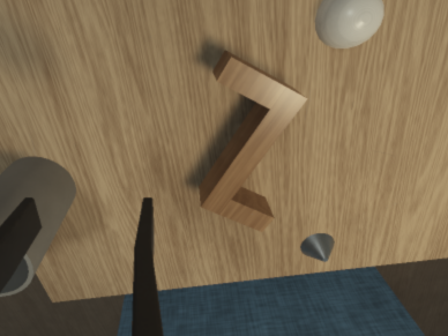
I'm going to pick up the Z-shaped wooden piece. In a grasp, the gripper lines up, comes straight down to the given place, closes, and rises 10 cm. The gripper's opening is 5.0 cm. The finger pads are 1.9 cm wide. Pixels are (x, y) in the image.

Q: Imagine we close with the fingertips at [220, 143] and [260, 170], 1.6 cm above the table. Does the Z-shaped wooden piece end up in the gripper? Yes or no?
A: Yes
